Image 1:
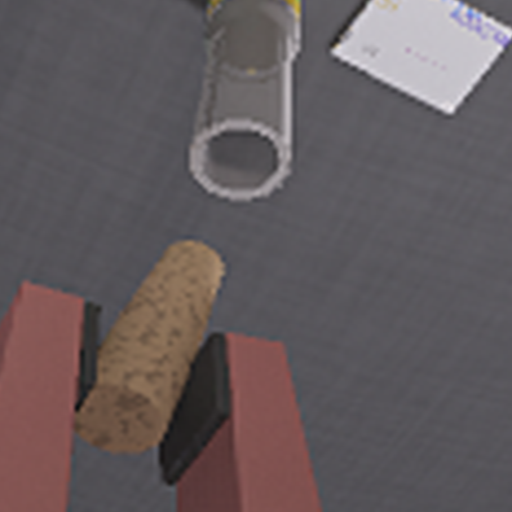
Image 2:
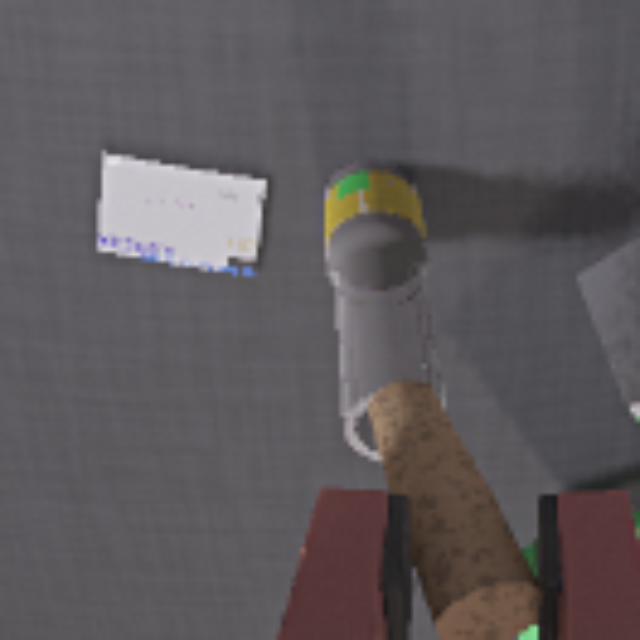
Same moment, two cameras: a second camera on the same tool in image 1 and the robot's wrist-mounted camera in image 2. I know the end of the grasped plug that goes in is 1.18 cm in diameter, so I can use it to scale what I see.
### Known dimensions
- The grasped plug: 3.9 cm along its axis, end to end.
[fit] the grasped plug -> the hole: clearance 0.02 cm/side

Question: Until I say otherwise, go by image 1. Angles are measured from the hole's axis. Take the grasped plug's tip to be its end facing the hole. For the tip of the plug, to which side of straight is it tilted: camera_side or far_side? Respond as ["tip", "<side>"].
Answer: ["tip", "far_side"]

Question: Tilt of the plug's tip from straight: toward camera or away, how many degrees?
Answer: Away, 4°

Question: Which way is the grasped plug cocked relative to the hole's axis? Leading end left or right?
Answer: Right

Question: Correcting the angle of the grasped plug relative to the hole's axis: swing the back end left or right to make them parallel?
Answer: Right

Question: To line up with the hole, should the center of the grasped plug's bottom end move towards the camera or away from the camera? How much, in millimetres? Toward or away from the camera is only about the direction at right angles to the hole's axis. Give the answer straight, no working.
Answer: Towards, 14.2 mm
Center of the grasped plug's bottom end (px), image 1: x=192, y=265
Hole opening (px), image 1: x=239, y=160
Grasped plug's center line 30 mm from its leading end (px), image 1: x=134, y=379
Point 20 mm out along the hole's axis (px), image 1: x=231, y=233
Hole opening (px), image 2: x=396, y=427
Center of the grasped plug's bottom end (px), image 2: x=402, y=404
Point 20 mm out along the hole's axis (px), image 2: x=408, y=521
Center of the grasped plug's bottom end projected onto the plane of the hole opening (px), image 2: x=396, y=355
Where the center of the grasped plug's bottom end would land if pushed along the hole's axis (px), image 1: x=198, y=226
